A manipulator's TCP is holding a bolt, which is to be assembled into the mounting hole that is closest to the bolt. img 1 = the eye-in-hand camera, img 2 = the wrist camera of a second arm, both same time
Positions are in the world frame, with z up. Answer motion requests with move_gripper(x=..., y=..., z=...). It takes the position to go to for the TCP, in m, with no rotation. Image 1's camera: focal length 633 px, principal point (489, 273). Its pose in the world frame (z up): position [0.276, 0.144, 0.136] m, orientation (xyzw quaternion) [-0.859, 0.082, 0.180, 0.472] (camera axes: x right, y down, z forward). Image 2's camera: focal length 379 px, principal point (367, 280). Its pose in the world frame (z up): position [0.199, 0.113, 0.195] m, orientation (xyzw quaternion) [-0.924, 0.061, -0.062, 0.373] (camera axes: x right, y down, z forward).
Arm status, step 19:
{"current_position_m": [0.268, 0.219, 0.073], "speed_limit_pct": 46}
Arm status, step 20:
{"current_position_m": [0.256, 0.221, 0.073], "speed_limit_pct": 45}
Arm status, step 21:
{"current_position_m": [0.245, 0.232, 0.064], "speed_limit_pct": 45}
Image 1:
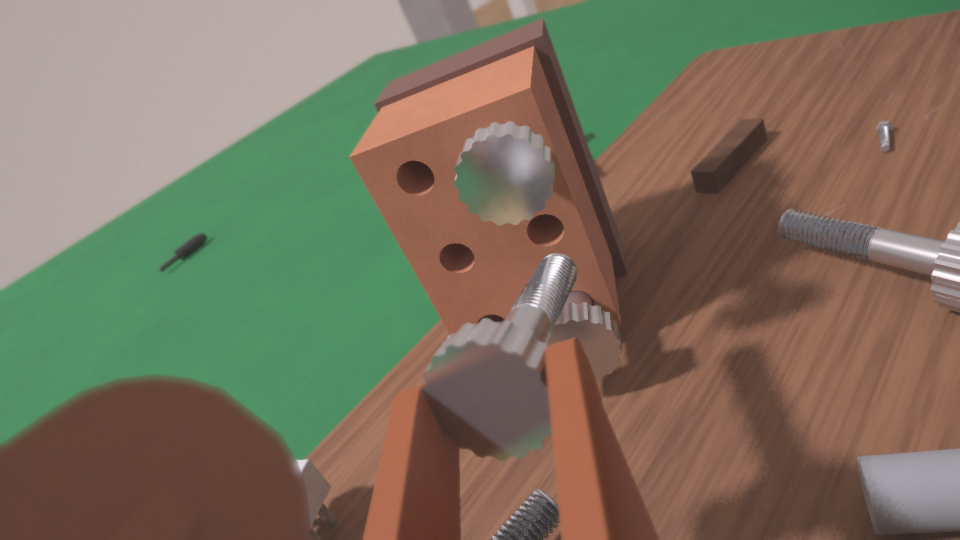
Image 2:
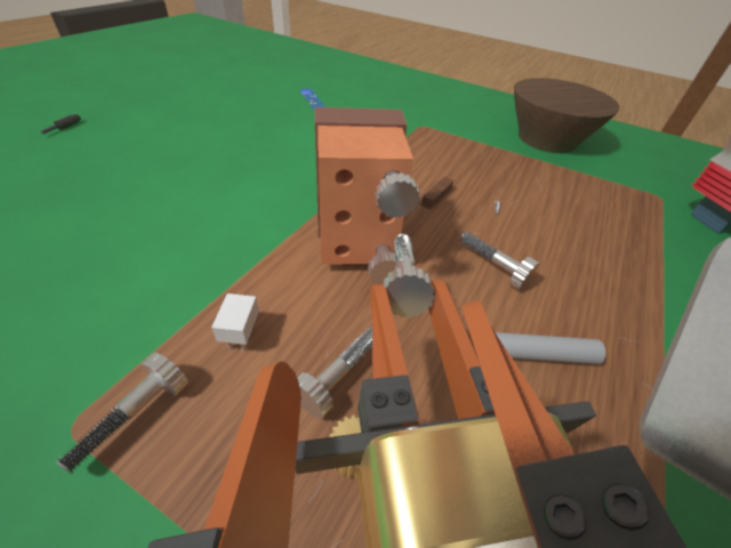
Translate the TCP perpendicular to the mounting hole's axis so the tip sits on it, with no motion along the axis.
move_gripper(x=0.240, y=0.232, z=0.061)
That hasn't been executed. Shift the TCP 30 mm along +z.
move_gripper(x=0.245, y=0.232, z=0.094)
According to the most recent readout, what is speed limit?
45%
